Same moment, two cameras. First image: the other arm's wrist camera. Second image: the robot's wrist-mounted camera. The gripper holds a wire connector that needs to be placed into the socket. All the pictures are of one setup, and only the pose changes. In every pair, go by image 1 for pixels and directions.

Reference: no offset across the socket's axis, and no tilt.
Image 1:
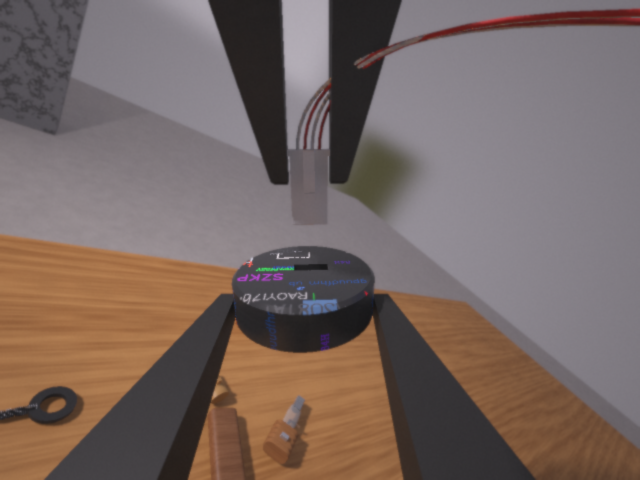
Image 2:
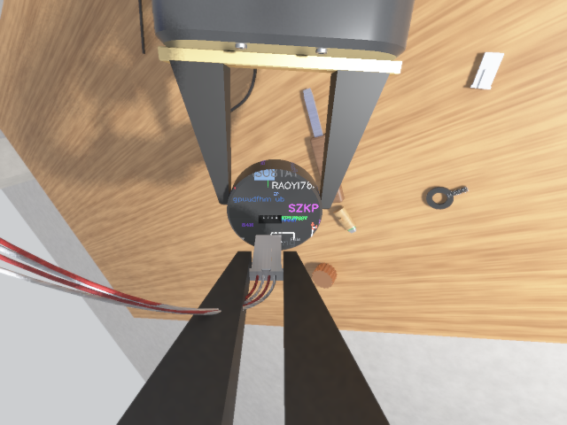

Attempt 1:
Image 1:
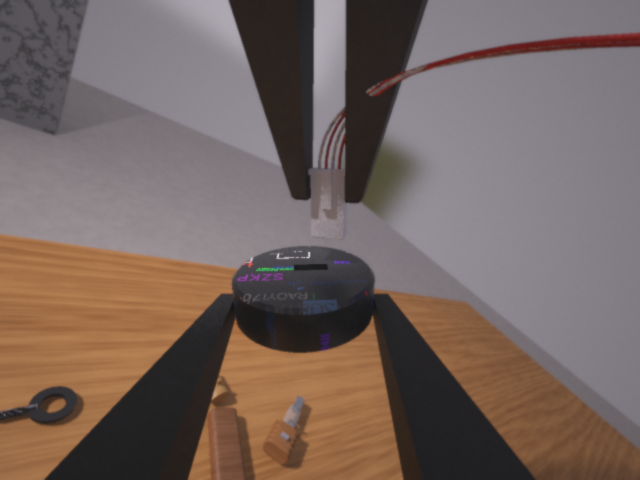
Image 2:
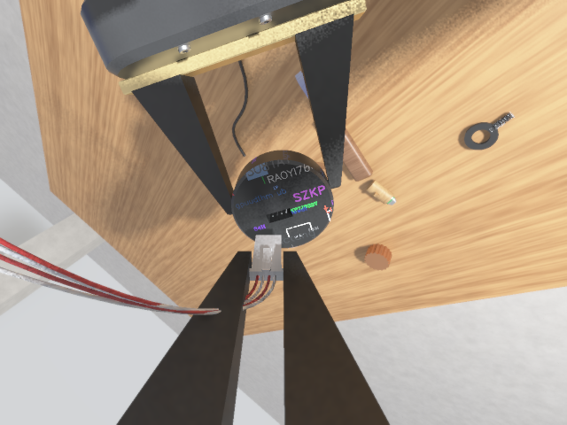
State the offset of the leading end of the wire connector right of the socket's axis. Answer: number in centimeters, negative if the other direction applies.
0.73
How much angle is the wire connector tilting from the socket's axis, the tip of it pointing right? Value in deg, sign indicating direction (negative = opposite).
0.0
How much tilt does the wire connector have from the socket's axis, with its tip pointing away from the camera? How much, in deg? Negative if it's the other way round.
0.0
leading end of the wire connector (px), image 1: [328, 236]

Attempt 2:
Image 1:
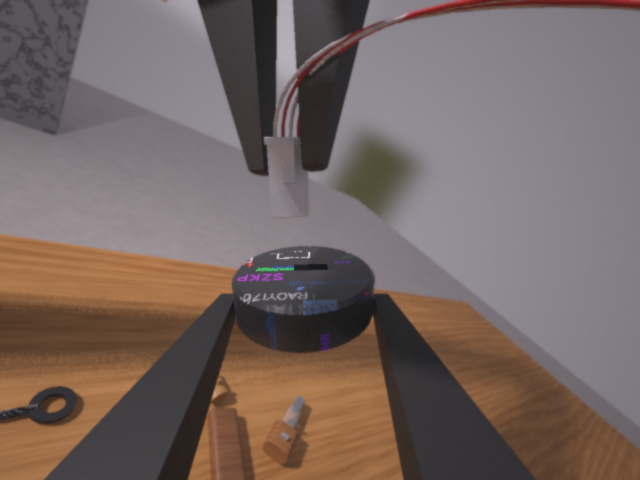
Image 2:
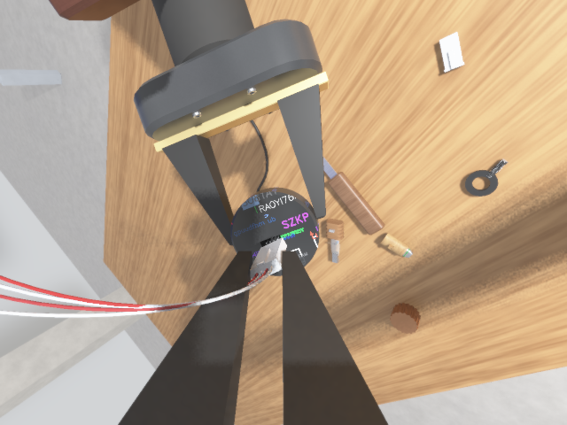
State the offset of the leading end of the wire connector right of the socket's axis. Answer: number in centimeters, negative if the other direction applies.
-0.71
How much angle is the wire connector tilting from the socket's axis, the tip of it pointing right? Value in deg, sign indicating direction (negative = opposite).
0.0
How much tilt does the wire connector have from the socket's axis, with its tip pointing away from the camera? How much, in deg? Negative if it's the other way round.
0.0
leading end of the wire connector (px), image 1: [290, 215]

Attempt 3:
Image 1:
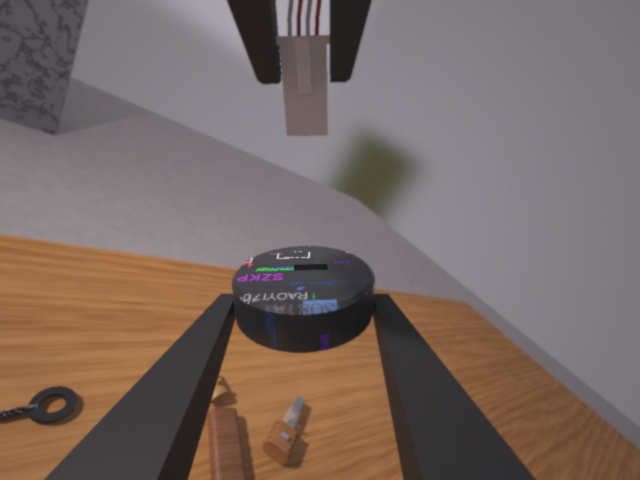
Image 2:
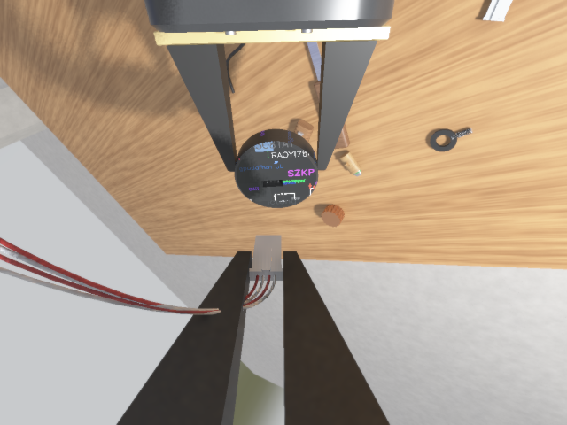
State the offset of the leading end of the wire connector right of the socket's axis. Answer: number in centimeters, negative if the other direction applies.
-0.01
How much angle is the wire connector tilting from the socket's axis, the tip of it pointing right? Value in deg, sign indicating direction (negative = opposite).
1.6
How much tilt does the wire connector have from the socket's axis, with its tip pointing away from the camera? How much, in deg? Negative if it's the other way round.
13.9
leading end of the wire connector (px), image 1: [307, 133]

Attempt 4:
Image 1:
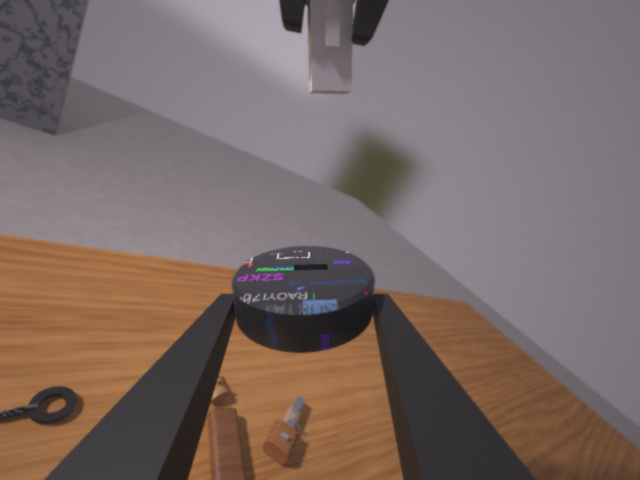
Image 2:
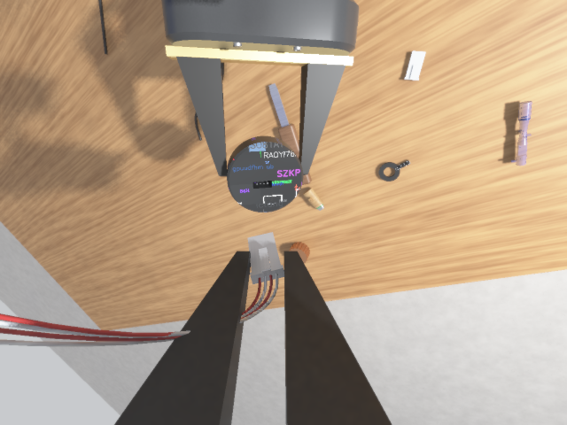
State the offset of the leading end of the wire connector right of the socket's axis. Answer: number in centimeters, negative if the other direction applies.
0.75
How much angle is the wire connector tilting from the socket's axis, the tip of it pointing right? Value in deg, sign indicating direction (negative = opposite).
0.6
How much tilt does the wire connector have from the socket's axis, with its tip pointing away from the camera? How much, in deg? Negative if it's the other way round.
-2.2
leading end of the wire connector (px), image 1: [330, 92]
